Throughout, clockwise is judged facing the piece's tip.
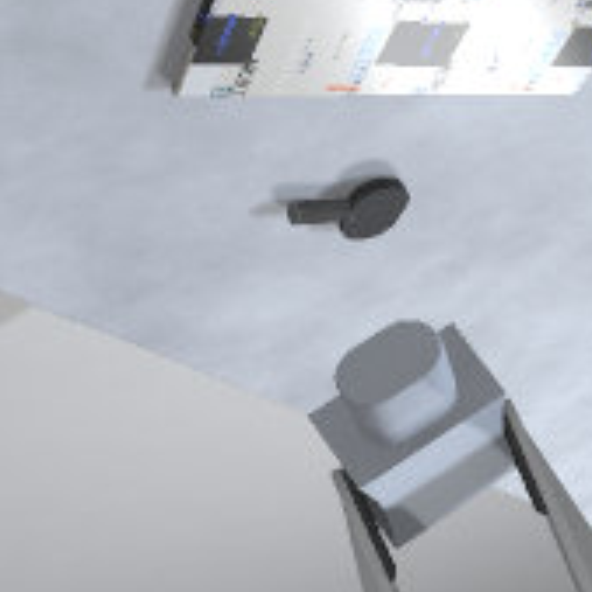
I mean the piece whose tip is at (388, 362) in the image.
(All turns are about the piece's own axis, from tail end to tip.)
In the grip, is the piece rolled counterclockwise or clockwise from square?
Counterclockwise
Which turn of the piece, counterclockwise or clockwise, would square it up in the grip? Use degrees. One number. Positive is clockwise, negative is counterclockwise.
12
